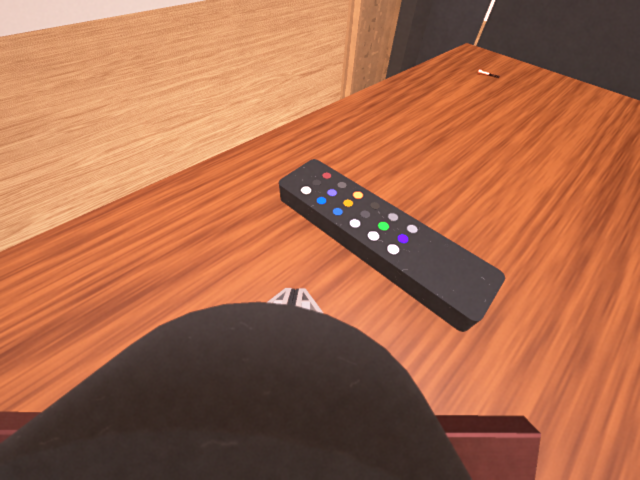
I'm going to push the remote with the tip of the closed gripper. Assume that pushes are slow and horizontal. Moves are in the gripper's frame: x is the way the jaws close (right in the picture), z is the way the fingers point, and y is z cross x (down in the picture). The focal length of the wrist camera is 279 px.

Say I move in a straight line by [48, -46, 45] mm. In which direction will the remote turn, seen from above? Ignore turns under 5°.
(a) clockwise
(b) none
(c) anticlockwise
a

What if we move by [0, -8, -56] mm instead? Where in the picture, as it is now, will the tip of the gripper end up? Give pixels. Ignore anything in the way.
[286, 326]

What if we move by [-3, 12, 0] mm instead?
[289, 318]

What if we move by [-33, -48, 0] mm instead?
[238, 218]

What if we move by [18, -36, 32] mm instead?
[325, 234]
